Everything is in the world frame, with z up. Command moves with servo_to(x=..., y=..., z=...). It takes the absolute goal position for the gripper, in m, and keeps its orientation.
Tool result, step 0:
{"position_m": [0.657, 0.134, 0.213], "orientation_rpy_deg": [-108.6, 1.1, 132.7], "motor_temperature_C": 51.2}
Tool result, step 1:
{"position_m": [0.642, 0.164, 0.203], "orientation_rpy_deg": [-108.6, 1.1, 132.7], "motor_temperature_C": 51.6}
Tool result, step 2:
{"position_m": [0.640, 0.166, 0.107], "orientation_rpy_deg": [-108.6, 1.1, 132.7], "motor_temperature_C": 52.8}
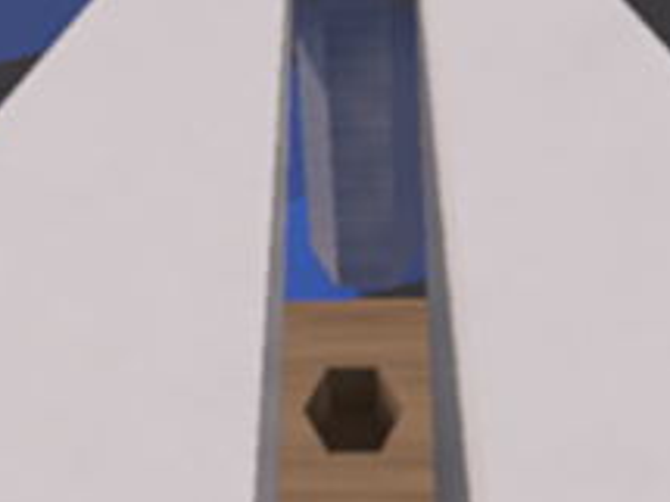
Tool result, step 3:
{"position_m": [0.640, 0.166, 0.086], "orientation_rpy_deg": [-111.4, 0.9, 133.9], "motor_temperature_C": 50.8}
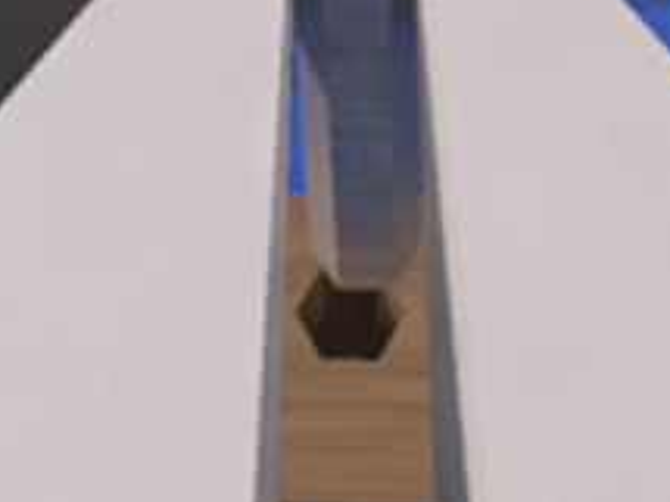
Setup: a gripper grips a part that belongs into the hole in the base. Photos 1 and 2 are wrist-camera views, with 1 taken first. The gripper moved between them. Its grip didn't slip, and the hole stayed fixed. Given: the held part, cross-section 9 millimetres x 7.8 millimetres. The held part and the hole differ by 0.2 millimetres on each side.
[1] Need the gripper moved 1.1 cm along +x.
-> servo_to(x=0.651, y=0.166, z=0.086)
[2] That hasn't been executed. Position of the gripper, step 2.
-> [0.640, 0.166, 0.107]
